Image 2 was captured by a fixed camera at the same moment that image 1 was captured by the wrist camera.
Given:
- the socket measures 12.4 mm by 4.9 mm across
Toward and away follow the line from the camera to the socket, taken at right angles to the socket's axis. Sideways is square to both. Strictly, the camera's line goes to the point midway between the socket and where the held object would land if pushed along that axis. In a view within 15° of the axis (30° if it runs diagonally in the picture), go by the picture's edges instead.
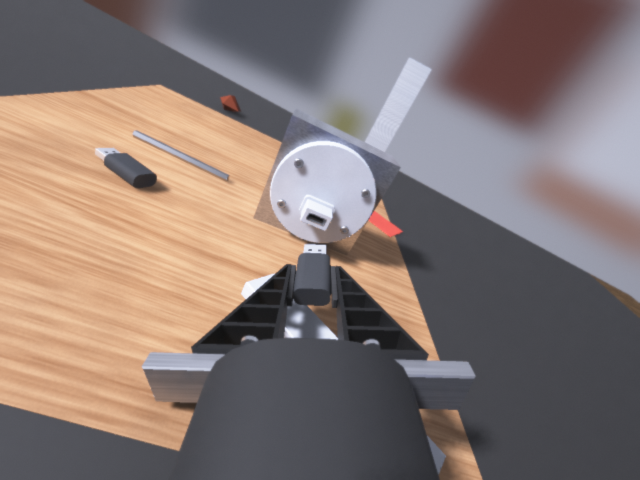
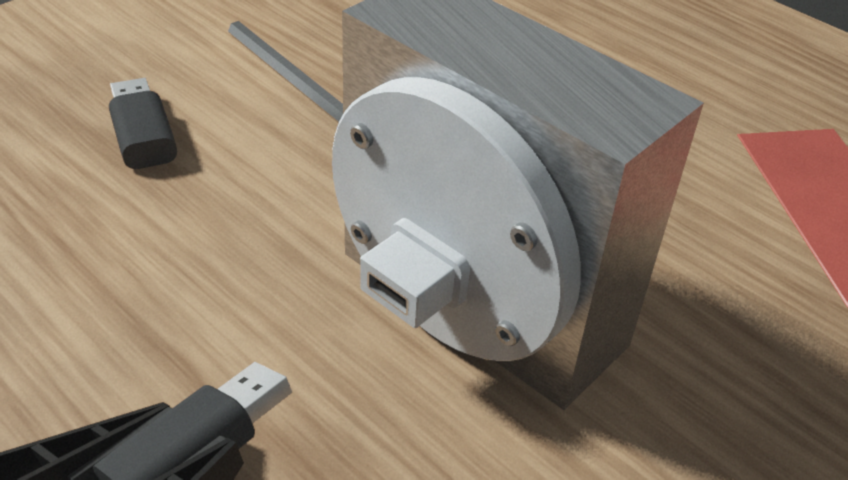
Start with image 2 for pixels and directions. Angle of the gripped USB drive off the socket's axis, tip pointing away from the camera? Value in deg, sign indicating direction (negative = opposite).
-1
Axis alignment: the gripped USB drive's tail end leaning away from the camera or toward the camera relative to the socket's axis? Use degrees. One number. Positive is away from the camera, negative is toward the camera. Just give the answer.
1
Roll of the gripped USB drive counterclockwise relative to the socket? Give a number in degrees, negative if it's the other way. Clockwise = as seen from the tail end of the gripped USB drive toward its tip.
22
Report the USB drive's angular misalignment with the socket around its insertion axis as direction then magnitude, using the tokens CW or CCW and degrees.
CCW 22
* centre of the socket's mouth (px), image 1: [316, 219]
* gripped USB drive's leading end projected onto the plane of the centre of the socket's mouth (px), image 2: [387, 293]
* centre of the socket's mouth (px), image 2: [387, 293]
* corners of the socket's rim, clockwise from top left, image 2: [369, 272], [406, 299], [406, 313], [369, 287]
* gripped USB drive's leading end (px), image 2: [274, 376]
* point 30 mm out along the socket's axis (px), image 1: [315, 242]
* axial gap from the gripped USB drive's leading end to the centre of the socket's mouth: 35.4 mm
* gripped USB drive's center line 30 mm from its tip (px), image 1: [312, 282]
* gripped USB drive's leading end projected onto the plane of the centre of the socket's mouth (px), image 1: [316, 219]
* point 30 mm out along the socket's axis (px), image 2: [292, 363]
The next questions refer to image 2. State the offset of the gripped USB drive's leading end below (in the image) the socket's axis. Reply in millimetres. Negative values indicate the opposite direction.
0.0
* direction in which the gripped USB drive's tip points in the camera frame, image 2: [0.68, -0.50, 0.54]
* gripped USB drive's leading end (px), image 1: [315, 247]
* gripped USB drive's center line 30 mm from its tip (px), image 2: [159, 463]
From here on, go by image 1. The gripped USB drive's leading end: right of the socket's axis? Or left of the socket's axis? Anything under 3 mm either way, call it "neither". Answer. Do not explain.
neither
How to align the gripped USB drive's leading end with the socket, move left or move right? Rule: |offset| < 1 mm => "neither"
neither
